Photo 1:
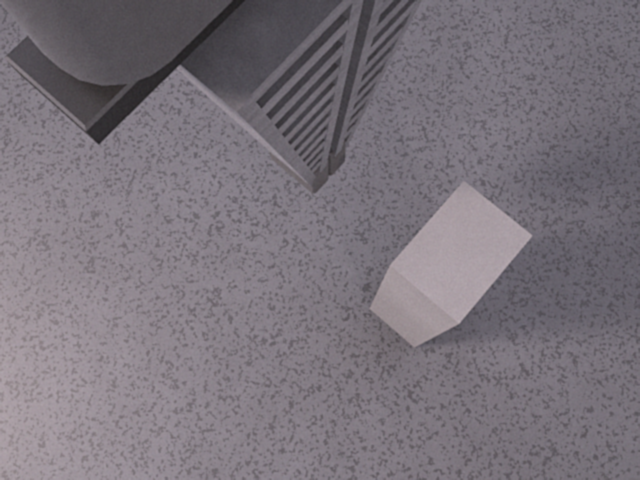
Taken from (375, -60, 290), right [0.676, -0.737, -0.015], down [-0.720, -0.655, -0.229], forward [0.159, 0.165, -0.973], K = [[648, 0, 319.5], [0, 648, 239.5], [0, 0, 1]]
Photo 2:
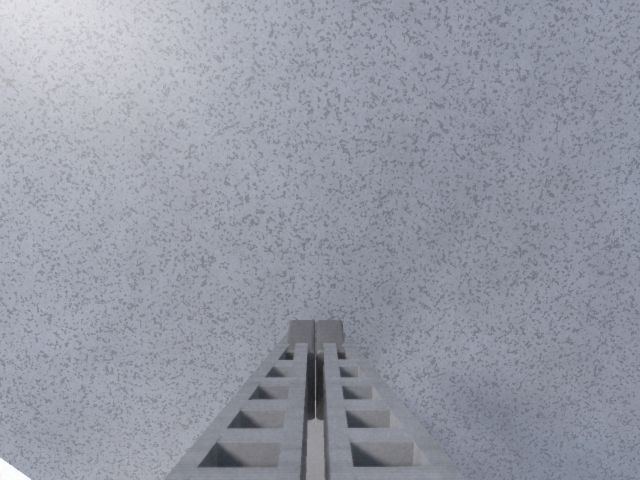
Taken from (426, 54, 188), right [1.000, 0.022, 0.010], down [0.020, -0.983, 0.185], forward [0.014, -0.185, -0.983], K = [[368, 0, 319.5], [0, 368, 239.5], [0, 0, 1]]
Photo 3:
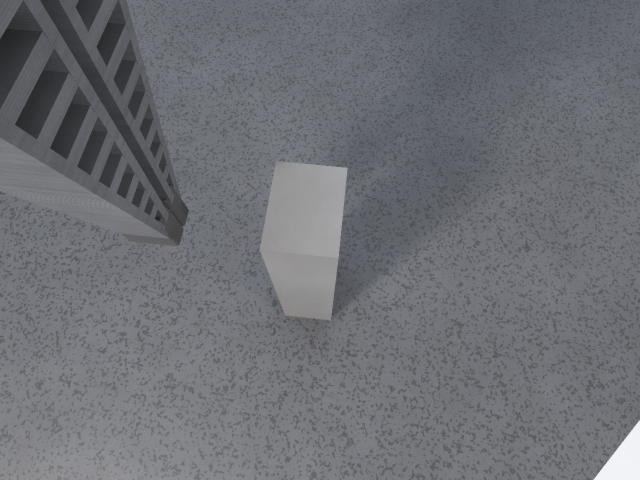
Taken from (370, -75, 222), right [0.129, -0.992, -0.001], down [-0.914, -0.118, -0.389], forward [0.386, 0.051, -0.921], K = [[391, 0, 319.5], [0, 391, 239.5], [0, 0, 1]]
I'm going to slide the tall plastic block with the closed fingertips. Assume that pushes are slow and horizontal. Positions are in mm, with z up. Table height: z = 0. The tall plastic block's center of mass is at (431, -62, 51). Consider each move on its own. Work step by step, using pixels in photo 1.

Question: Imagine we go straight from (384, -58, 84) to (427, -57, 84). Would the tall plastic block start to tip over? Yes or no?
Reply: Center of mass: (434, 279)
Path: (343, 363) to (431, 261)
The push is 84 mm up, and the edge of the base is 18 mm past the center of mass.
Tipping takes table friction over about 0.2, and most tables have more.
Answer: Yes

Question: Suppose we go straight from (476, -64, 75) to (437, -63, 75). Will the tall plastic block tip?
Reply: Center of mass: (434, 279)
Path: (533, 177) to (459, 257)
The push is 75 mm up, and the edge of the base is 18 mm past the center of mass.
Tipping takes table friction over about 0.2, and most tables have more.
Answer: Yes.
